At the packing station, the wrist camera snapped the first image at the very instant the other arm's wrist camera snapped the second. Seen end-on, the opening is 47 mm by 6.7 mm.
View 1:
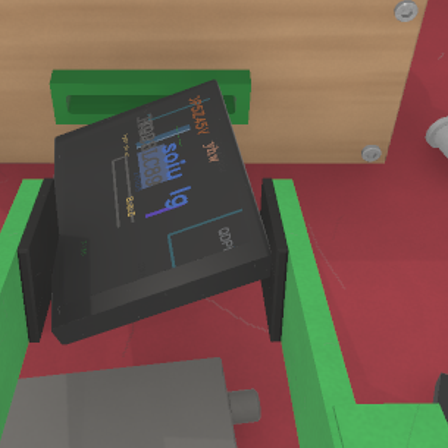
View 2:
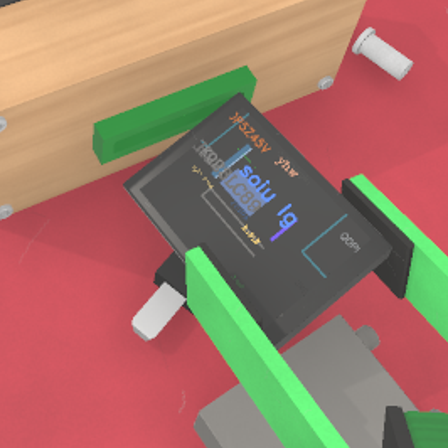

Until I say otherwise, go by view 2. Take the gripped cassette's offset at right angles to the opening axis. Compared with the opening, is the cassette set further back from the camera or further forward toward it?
Further forward
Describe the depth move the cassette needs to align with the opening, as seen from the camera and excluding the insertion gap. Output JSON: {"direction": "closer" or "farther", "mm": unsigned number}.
{"direction": "farther", "mm": 3}
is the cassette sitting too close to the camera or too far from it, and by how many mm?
too close to the camera, 3 mm
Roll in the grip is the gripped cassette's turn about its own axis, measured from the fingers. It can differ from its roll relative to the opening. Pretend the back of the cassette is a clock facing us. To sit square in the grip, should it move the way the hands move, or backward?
It should move the way the hands move, 19°.
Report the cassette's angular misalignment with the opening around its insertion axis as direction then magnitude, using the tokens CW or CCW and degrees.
CCW 19
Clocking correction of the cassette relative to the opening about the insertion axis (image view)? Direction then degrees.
CW 19 deg
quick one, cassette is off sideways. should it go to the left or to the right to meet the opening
to the right
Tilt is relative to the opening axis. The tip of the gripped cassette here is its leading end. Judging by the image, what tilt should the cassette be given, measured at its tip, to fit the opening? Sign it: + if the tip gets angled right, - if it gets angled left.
9°
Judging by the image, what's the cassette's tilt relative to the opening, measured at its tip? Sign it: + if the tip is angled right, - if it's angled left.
-9°
